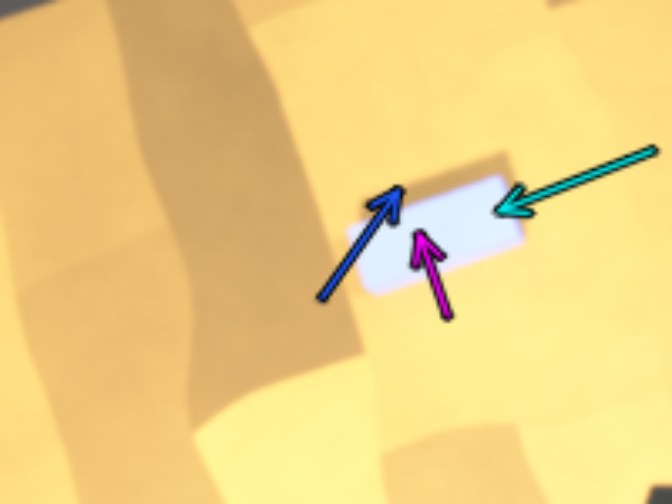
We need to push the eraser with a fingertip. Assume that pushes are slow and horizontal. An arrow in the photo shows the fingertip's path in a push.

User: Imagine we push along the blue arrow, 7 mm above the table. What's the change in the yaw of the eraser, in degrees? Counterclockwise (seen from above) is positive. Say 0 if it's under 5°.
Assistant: -42
